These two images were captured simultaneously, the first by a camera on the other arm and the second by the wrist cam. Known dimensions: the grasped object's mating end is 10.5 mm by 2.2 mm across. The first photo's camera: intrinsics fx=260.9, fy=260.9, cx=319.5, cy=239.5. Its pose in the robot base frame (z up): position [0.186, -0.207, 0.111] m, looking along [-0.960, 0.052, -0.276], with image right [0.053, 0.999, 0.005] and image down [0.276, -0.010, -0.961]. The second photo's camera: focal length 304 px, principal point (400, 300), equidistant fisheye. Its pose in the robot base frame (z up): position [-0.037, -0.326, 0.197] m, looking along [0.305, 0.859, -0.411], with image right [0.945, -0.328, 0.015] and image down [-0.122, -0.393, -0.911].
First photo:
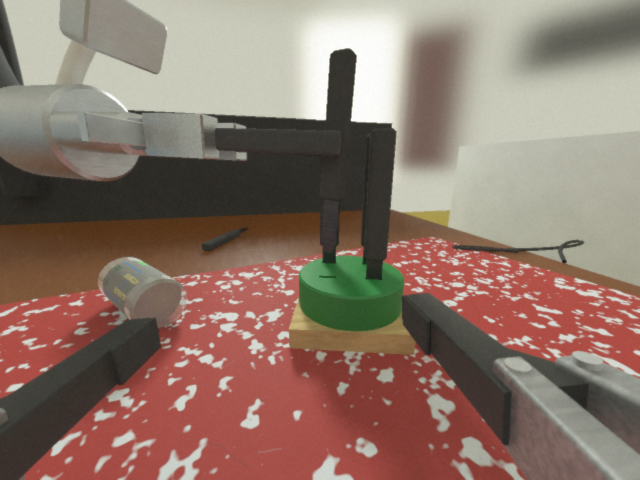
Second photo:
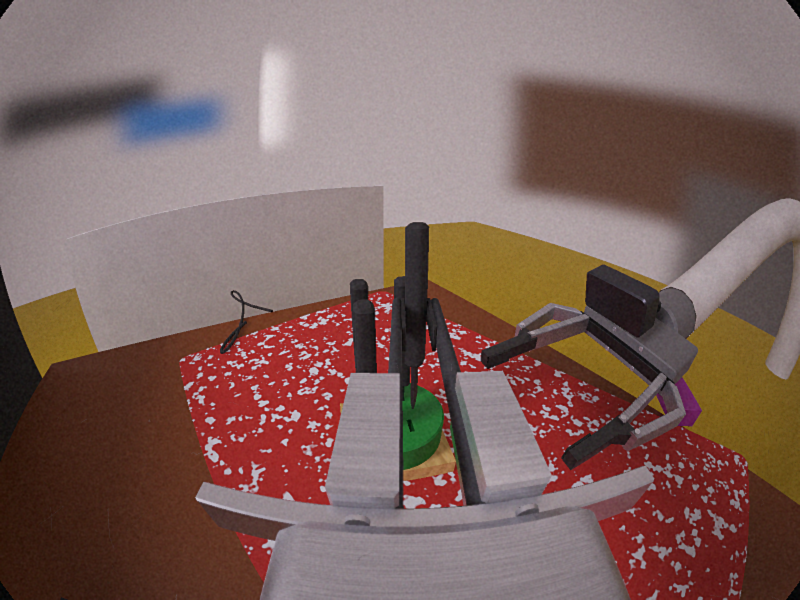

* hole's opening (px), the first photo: (327, 276)
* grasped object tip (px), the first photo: (328, 252)
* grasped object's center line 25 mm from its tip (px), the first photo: (330, 215)
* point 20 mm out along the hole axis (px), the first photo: (327, 249)
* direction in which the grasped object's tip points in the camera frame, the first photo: [-0.06, 0.96, 0.28]
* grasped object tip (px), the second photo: (413, 406)
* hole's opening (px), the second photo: (410, 425)
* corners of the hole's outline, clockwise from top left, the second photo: (406, 419), (411, 419), (414, 431), (410, 431)
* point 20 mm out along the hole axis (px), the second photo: (411, 405)
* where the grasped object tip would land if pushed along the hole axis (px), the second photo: (412, 424)
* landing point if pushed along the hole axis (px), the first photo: (327, 277)
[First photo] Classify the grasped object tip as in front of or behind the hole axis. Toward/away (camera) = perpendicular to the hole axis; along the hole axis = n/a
in front
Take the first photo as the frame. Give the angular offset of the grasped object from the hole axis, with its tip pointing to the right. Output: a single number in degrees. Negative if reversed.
-3
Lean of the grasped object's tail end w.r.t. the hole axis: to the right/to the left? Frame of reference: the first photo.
right
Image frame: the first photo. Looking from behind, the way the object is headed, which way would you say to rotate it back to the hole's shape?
Counterclockwise.
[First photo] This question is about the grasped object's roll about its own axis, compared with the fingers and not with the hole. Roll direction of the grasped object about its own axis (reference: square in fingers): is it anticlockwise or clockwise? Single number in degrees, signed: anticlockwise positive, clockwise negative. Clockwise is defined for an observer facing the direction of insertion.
-16
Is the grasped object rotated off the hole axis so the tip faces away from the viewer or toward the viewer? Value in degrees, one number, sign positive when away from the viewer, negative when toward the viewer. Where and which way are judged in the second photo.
-3
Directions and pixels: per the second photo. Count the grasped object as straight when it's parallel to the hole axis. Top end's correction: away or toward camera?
toward
